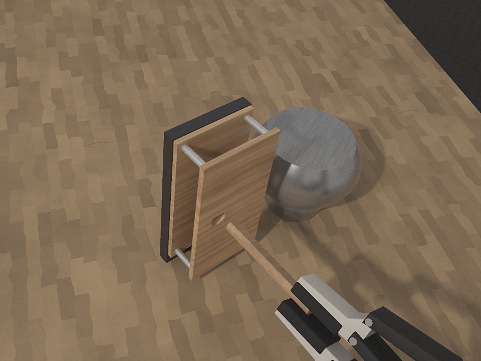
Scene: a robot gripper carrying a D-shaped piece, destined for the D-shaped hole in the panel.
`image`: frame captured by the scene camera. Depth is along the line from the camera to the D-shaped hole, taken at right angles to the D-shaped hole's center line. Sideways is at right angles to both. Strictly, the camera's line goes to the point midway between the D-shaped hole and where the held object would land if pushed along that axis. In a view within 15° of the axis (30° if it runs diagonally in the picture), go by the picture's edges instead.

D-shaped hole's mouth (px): [218, 219]
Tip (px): [231, 224]
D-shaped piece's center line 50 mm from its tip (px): [281, 275]
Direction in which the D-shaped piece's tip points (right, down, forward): [-0.63, -0.61, 0.47]
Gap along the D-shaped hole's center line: 10.0 mm
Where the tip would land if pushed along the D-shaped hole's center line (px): [222, 215]
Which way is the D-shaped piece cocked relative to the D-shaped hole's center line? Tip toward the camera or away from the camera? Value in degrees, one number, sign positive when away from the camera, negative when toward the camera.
1
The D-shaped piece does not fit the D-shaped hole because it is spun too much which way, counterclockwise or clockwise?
clockwise
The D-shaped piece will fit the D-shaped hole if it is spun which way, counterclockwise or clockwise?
counterclockwise
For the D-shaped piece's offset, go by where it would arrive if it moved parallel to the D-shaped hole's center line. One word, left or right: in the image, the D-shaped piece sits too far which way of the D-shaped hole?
right
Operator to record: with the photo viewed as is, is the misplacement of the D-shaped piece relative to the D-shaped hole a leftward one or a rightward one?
Rightward
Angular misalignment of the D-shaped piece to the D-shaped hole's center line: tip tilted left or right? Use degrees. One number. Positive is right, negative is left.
1
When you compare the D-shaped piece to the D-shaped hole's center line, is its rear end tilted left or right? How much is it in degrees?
Left, 1 deg
